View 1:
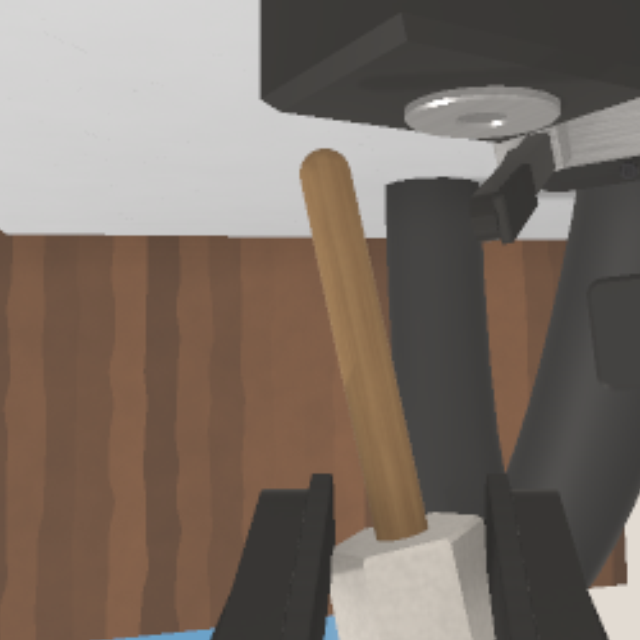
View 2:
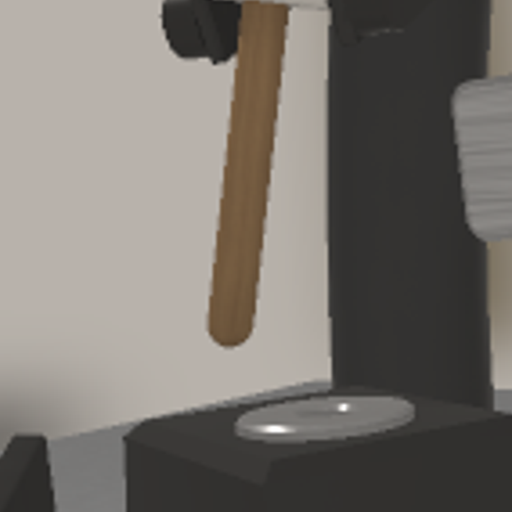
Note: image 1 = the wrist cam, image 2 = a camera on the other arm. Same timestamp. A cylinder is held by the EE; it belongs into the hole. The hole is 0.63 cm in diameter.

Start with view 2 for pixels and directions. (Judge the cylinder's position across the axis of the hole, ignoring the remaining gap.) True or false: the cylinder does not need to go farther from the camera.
True
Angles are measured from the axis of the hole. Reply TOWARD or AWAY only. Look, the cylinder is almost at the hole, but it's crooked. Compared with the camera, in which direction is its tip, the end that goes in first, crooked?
AWAY
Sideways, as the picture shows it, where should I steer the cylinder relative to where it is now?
Further right
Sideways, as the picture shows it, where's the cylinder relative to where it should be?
Too far left
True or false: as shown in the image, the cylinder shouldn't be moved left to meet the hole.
True
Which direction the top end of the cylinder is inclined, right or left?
It is inclined to the right.
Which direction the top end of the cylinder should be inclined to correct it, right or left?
It should be inclined to the left.
